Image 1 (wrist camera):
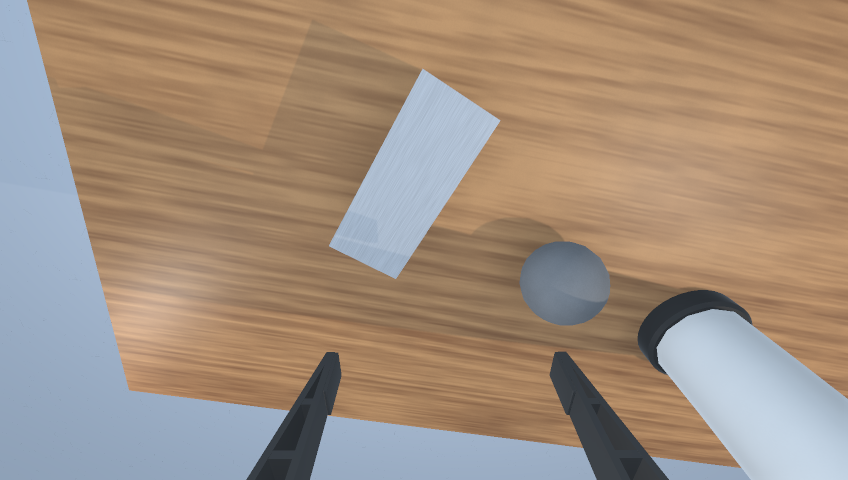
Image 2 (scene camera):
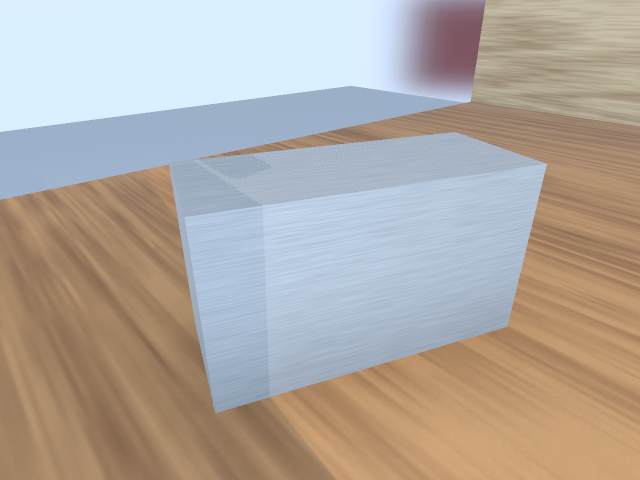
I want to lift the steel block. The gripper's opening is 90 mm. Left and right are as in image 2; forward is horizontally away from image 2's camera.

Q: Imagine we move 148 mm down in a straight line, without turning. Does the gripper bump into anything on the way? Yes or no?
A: Yes
